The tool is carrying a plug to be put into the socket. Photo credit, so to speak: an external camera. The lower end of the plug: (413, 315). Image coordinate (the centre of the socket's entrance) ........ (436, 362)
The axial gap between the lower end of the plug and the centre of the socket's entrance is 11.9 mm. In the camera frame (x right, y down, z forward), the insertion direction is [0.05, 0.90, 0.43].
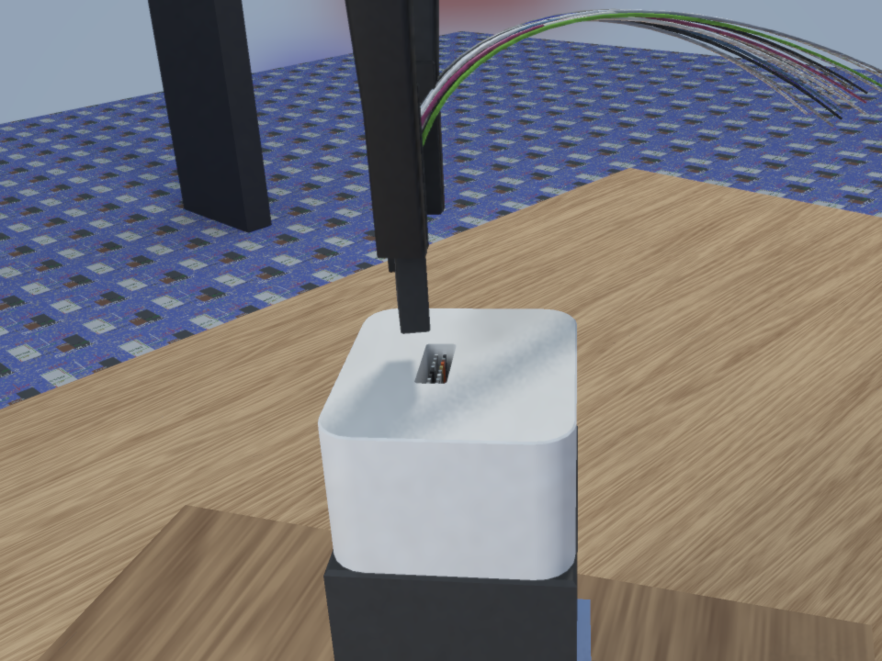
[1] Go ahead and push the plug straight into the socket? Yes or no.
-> No. Roll the plug 12.3 degrees clockwise, as seen from its tail end. Move the plug 4.5 mm right and 0.8 mm towards the camera. Then guide it straight in.
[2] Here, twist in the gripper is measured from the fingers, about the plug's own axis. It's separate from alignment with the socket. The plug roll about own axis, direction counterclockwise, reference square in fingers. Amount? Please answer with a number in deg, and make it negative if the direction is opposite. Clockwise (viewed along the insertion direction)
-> 12.3
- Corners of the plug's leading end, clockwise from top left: (396, 300), (424, 297), (430, 332), (400, 334)
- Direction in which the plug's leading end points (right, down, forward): [0.05, 0.90, 0.43]
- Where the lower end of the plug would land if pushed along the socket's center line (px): (416, 362)
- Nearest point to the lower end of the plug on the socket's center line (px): (433, 315)
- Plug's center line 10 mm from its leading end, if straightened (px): (410, 274)
